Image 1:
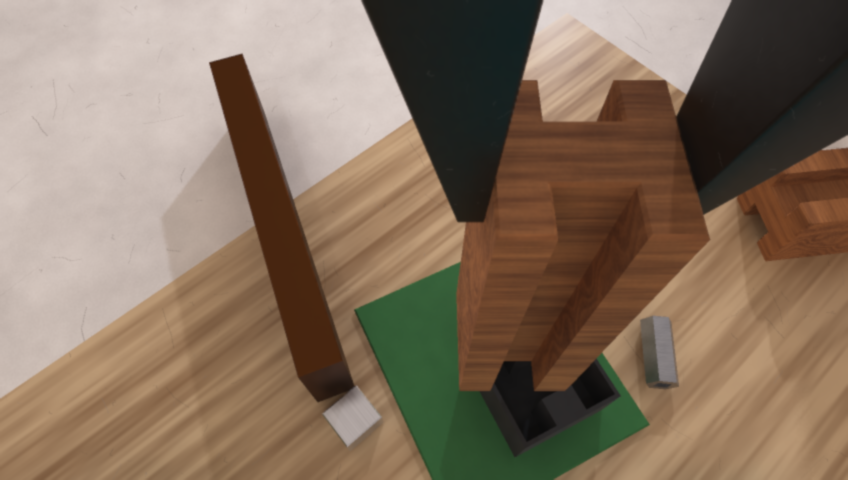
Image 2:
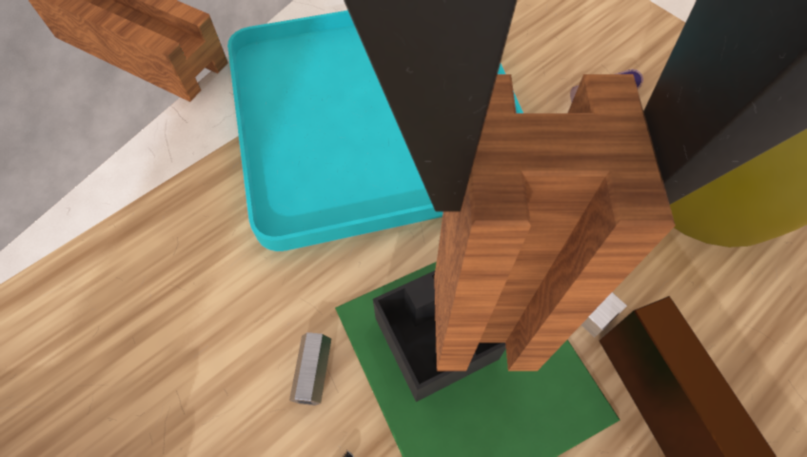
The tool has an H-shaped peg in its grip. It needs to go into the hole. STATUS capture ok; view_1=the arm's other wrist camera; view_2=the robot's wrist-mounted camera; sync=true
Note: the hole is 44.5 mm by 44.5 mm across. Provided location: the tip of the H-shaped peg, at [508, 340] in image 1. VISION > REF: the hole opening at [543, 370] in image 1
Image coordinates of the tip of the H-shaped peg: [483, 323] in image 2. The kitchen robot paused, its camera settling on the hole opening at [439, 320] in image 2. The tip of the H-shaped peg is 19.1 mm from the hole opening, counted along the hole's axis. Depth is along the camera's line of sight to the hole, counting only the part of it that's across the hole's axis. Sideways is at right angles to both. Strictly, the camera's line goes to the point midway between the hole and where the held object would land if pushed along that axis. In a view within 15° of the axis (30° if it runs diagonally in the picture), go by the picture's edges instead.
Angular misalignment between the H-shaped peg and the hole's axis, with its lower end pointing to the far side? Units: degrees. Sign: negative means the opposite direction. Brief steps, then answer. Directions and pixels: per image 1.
If it were straight, the H-shaped peg would be seen about 20° from end-on
It's seen about 20° from end-on
Its rear end leans 20 - 20 = 0°
Final answer: 0
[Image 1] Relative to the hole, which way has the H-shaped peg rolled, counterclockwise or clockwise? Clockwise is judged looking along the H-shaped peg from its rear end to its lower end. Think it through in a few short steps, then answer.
Across its lower end, its midline runs from [459, 340] to [556, 340]
Matched to the hole, that would run from [465, 361] to [549, 320]
So it's rolled about 26° clockwise
Final answer: Clockwise
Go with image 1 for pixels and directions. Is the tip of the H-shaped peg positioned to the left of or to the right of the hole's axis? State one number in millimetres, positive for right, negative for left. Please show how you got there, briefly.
Lower end at [508, 340], hole at [543, 370]
Gap along the axis ≈ 19.1 mm
Pushed straight in, it lands at [502, 354]
Its miss has a component of 44.3 px left
Scale that way ≈ 2.33 px/mm
Offset = 44.3 / 2.33 = 19.0 mm
Final answer: -19.0
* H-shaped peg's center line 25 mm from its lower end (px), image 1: [516, 320]
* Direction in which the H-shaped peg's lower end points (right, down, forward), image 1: [0.00, 0.47, 0.88]
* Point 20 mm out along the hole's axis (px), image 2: [442, 306]
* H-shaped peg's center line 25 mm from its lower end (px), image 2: [491, 303]
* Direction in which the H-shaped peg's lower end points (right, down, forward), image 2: [0.00, 0.47, 0.88]
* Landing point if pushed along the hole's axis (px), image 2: [477, 335]
